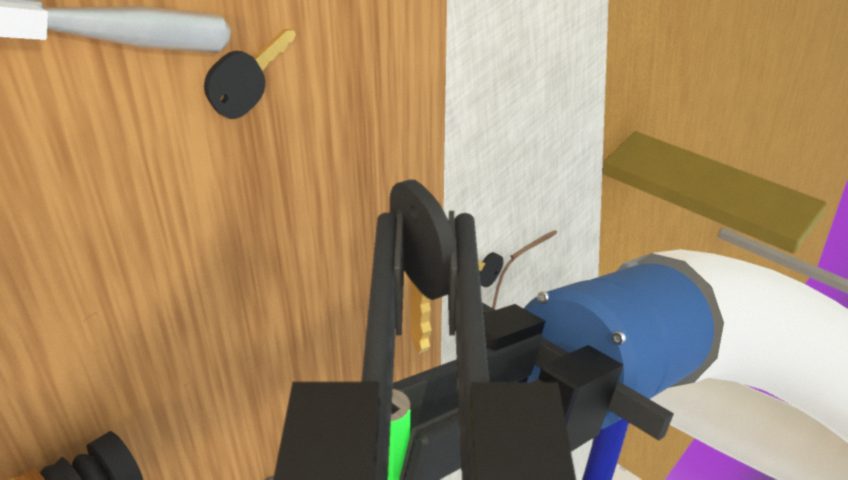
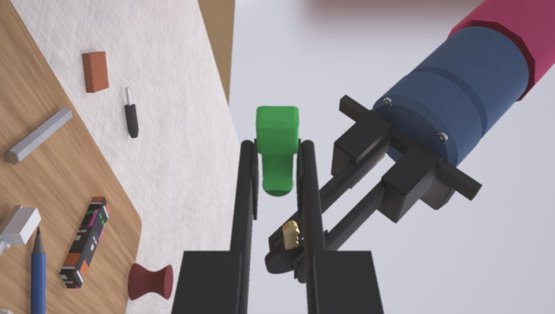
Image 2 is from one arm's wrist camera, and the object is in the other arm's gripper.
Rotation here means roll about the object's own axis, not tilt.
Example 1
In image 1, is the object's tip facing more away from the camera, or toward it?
away
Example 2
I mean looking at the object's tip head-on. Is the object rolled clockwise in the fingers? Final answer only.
yes
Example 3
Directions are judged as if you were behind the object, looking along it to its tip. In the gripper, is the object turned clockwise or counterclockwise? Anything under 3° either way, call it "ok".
counterclockwise
